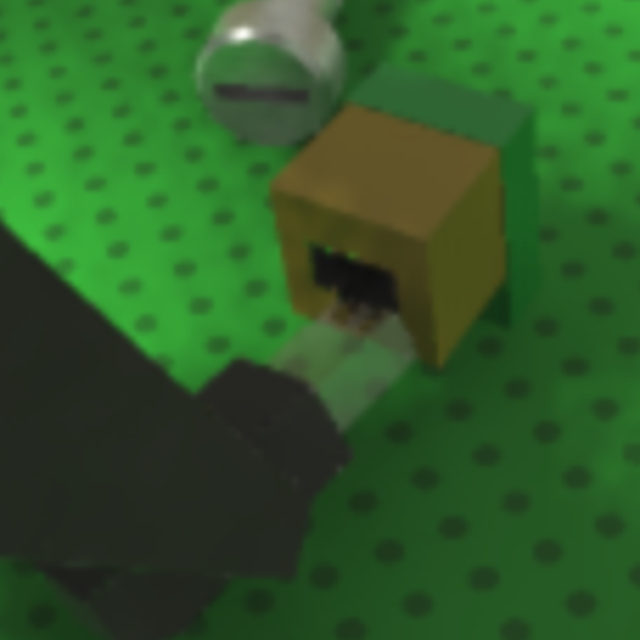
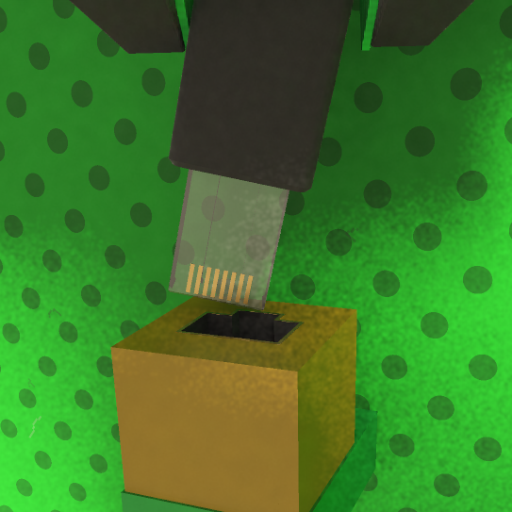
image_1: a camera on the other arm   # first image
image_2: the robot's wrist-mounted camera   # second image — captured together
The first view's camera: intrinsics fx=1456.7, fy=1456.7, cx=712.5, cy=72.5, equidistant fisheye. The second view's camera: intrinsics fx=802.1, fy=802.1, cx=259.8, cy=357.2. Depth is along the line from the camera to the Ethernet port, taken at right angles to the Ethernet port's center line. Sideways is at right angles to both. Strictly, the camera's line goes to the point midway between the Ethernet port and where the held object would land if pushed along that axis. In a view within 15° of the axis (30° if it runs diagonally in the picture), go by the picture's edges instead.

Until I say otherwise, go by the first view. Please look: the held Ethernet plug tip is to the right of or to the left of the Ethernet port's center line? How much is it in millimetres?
Right, 5.8 mm
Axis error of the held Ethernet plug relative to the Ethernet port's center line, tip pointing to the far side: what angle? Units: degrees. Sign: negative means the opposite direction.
-11
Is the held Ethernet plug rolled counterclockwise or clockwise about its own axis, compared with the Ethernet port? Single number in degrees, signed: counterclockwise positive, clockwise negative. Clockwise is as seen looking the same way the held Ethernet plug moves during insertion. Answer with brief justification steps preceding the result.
Across its tip, its midline runs from (363, 296) to (393, 351)
Matched to the Ethernet port, that would run from (372, 301) to (383, 346)
So it's rolled about 21° counterclockwise
Final answer: 21
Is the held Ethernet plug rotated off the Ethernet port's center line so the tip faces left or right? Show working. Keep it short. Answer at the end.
Tip at (378, 324)
50 mm back along its center line: (86, 608)
If it were straight, that would be at (140, 630)
The difference has a component of 56.6 px left
At about 9.48 px/mm, that's 56.6 / 9.48 = 6.0 mm
Its back end leans asin(6.0 / 50) = 7° that way, so its tip points right
Final answer: Right
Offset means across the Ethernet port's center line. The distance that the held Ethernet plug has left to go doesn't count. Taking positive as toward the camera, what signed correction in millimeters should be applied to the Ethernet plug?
+0.6 mm
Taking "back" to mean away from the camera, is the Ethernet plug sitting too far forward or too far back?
too far back
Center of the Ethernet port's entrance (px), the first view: (354, 278)
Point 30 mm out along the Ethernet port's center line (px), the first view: (216, 446)
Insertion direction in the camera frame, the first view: [0.36, -0.53, 0.77]
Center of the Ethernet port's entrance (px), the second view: (240, 327)
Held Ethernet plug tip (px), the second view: (217, 294)
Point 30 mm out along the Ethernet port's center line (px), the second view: (230, 56)
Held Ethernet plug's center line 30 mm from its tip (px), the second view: (267, 37)
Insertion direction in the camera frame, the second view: [0.03, 0.93, 0.36]
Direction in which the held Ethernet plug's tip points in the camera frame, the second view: [-0.20, 0.92, 0.34]
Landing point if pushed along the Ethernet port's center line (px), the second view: (218, 314)
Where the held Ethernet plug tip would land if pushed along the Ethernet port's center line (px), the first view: (388, 310)
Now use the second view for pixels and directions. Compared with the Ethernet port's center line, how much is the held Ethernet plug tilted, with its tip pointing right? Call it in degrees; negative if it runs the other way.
-13
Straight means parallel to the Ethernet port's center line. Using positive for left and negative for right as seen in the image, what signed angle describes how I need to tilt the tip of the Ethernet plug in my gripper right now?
-13°
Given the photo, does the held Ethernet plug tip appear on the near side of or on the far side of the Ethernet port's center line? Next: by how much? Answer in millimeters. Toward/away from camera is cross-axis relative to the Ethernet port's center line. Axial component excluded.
Far side, 5.2 mm
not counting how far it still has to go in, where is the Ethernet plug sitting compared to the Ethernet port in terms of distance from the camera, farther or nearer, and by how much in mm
farther, 5.2 mm
